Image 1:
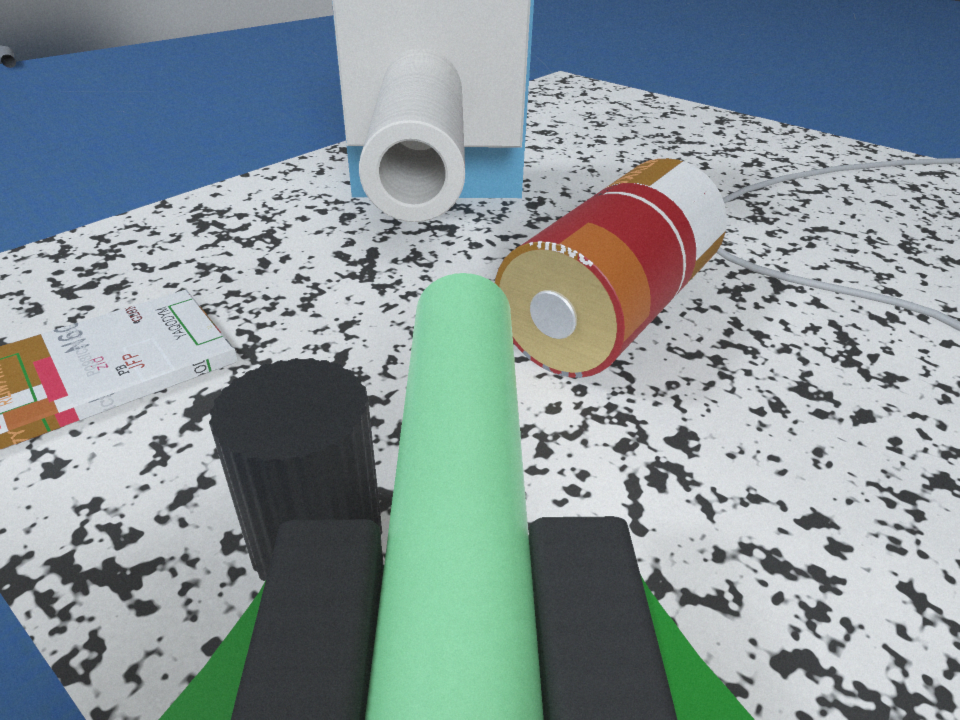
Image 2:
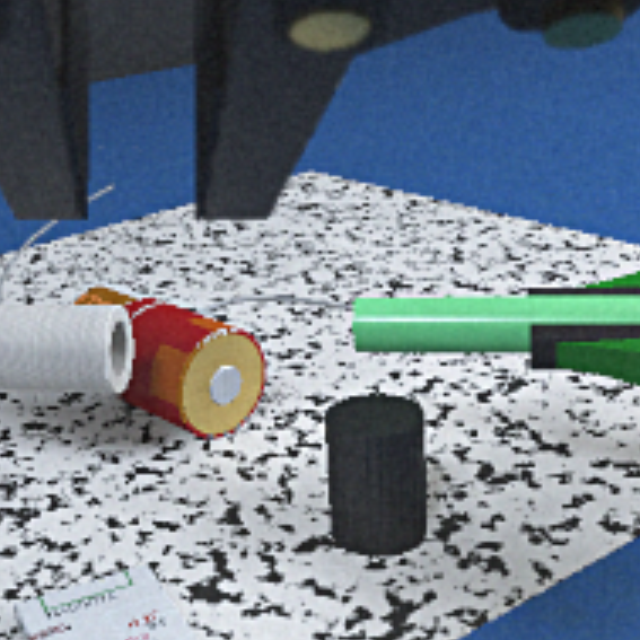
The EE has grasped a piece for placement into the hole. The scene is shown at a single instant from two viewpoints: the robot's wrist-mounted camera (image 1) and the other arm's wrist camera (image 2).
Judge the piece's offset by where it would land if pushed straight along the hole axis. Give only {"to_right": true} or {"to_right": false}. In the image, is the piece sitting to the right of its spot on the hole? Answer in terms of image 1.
{"to_right": true}
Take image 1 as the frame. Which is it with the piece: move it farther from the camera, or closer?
Move it farther from the camera, 3.5 mm.
